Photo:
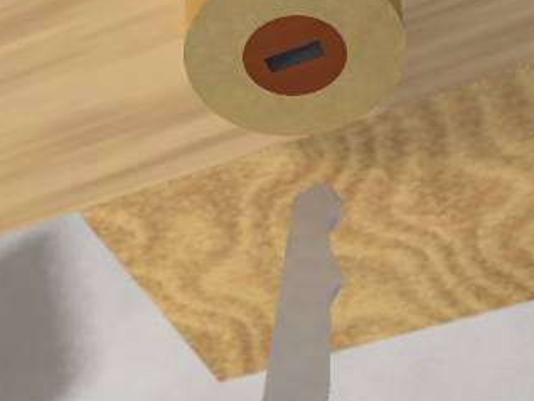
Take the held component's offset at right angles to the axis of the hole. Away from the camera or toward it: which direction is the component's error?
Away from the camera.
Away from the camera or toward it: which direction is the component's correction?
Toward the camera.
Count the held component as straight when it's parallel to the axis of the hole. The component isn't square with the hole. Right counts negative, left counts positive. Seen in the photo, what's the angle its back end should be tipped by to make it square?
-8.1°
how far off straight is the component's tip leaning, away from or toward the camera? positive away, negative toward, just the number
+3.6°
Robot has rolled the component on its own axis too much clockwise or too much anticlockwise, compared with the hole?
clockwise
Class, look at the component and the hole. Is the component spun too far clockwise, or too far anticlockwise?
clockwise
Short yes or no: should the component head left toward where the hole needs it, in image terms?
Yes
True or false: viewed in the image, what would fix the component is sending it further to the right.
False
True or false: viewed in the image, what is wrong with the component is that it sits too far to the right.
True
